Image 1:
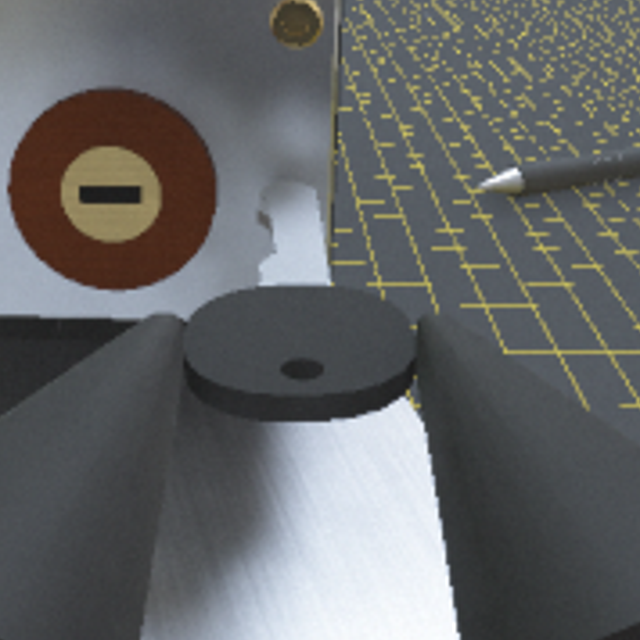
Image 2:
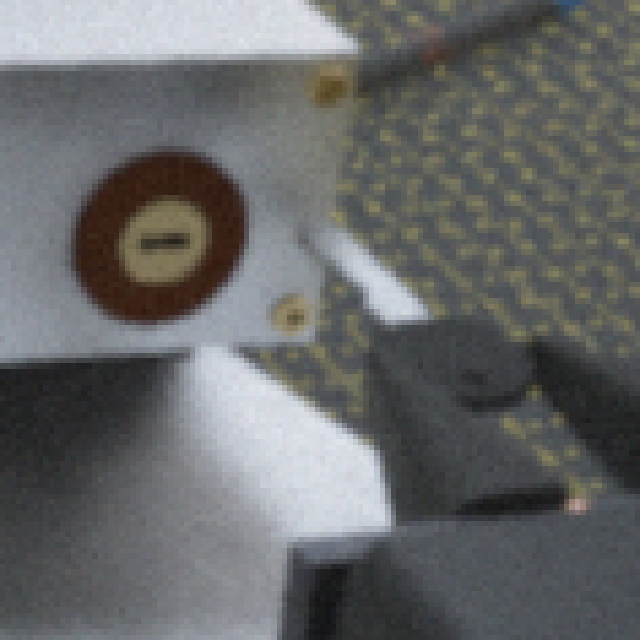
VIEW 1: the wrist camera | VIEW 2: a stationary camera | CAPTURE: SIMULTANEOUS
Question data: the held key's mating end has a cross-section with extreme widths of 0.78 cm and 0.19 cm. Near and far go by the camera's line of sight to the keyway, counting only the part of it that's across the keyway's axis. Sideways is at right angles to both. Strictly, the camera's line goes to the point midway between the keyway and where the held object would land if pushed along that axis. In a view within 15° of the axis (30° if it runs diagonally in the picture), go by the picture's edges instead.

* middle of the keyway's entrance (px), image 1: (110, 194)
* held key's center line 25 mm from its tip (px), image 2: (384, 301)
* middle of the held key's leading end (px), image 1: (284, 187)
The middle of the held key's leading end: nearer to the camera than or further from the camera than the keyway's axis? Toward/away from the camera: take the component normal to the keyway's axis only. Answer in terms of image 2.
further
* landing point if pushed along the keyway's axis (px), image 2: (305, 225)
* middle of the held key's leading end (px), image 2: (305, 225)
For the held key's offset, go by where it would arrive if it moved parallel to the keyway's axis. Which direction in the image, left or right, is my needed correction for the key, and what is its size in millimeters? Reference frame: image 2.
Left, 17 mm
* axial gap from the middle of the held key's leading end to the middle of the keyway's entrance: 0 mm
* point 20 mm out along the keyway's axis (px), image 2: (216, 301)
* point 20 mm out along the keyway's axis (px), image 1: (83, 250)
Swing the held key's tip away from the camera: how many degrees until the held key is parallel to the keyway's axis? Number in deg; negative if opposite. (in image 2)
3
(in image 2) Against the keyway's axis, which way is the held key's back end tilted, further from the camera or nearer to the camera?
further
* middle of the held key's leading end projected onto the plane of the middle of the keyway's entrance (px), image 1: (285, 187)
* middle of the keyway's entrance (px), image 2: (163, 242)
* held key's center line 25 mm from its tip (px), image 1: (291, 265)
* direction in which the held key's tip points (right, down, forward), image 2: [-0.38, -0.39, 0.84]
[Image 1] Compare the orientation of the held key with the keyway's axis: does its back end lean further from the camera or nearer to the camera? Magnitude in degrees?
further, 1°
